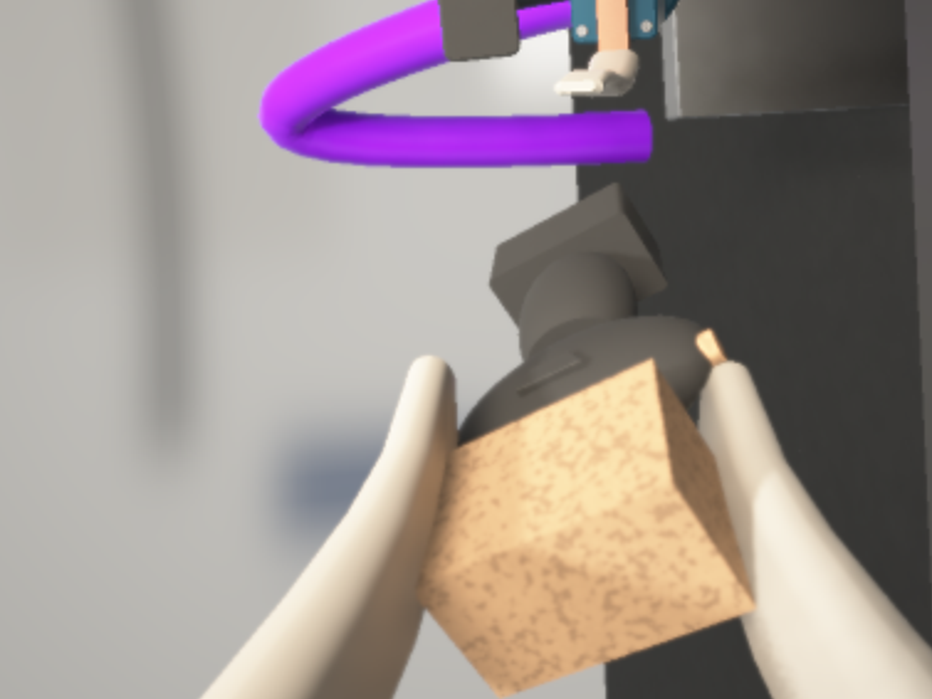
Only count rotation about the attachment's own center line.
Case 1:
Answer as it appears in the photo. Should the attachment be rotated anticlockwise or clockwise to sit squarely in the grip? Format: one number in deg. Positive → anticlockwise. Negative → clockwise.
-31
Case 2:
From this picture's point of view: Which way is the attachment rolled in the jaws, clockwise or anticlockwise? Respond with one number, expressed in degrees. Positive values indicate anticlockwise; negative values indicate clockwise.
+31
